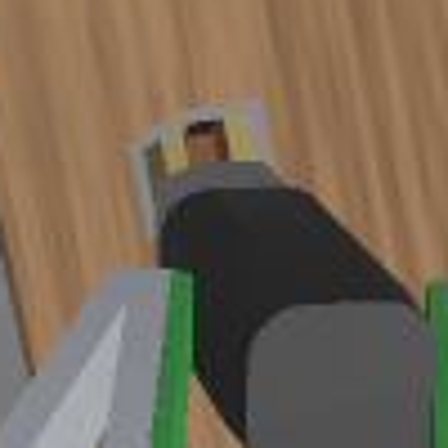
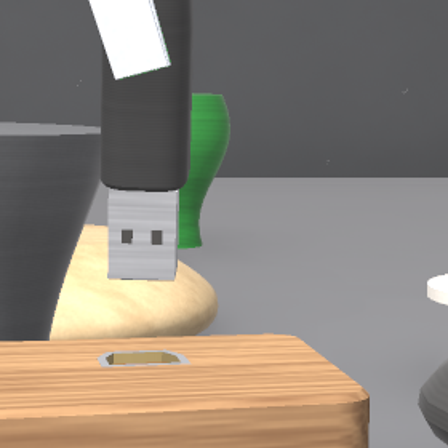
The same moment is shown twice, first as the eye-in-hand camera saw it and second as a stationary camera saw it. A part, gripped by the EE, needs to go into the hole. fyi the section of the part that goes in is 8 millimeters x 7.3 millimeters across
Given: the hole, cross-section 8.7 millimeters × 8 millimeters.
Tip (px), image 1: (207, 218)
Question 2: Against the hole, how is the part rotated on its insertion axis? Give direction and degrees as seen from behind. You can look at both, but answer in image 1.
Clockwise 12°
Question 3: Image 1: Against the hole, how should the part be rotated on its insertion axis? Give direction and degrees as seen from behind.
Anticlockwise 12°
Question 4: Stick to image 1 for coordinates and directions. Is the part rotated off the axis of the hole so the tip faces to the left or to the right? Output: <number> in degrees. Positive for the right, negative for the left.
-14
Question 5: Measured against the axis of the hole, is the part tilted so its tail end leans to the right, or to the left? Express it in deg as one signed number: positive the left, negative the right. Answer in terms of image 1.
-14
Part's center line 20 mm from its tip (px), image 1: (271, 299)
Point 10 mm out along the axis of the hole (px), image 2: (143, 278)
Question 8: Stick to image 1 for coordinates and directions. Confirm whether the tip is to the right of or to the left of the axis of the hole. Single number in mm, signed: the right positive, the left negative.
0.8
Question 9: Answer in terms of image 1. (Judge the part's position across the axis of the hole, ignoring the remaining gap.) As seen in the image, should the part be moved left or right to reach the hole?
Left
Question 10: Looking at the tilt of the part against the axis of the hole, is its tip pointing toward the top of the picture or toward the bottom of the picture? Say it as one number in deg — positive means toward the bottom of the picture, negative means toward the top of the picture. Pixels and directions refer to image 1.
1
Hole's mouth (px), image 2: (141, 358)
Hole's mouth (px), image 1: (205, 180)
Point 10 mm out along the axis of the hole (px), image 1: (197, 216)
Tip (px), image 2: (144, 270)
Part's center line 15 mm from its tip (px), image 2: (146, 154)
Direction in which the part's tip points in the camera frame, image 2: [-0.08, 0.96, 0.28]
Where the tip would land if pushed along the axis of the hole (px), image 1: (216, 178)
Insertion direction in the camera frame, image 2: [-0.03, 1.00, 0.04]
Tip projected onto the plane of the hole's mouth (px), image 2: (142, 359)
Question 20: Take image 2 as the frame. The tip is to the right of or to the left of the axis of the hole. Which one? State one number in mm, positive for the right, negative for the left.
0.1
